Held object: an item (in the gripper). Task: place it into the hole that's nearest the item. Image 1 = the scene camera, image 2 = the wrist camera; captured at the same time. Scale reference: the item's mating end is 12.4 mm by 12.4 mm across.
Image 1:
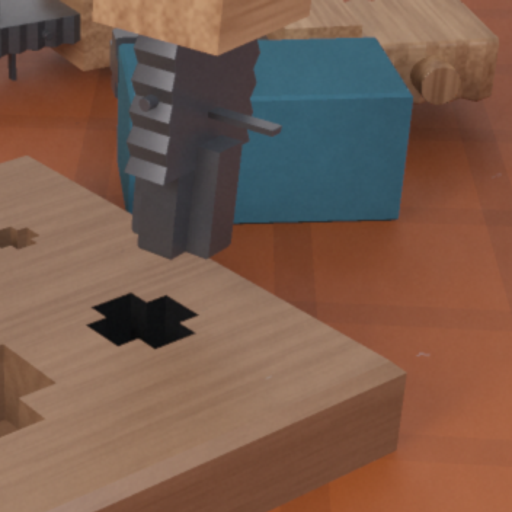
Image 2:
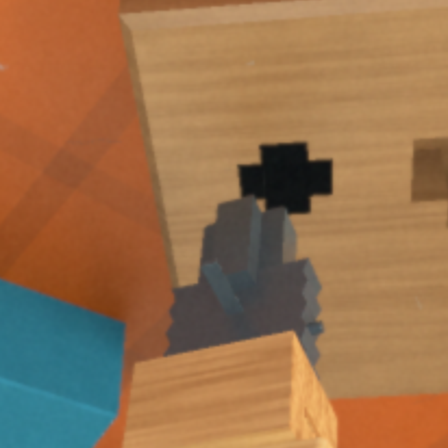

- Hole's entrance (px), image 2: [285, 180]
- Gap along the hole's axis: 11 mm
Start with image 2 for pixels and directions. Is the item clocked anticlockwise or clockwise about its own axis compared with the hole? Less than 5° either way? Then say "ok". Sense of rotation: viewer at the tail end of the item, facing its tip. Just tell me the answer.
Anticlockwise
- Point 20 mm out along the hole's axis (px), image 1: [146, 186]
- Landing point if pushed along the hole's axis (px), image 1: [177, 311]
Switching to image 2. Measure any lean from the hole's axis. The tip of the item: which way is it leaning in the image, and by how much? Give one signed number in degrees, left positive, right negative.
-3°
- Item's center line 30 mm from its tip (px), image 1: [201, 21]
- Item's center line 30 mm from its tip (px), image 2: [238, 389]
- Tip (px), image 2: [250, 228]
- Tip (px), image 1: [180, 239]
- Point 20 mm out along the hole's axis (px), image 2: [289, 276]
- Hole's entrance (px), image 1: [142, 320]
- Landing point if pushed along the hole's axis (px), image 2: [250, 177]
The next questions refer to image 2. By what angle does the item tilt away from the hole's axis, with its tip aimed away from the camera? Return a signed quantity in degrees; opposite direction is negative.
1
